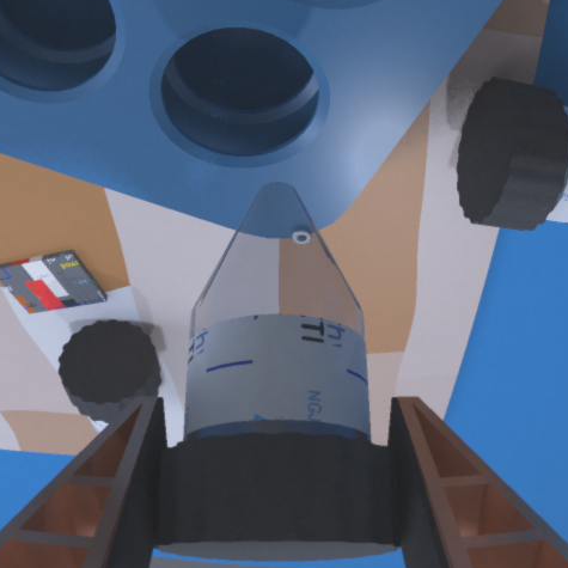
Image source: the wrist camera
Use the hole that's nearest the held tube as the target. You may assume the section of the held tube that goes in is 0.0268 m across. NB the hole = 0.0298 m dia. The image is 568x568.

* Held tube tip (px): (277, 193)
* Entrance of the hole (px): (238, 100)
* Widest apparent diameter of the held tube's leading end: 39 px
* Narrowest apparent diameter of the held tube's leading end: 22 px
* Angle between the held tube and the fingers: 41.4°
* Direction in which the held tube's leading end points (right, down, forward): [0.00, -0.84, 0.54]
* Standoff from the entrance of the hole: 17.1 mm
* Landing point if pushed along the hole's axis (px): (279, 132)
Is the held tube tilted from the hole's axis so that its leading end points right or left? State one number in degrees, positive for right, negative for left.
-2.2
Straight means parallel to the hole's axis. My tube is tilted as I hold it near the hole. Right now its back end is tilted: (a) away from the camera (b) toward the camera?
a
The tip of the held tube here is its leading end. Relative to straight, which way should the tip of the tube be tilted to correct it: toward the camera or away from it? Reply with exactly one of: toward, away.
away
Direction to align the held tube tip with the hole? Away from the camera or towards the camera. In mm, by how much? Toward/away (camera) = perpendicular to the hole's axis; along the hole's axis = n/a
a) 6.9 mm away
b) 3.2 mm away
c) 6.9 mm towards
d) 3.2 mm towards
c
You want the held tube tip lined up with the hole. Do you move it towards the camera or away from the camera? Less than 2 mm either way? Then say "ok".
Towards
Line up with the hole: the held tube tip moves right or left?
Left
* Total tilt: 11.1°
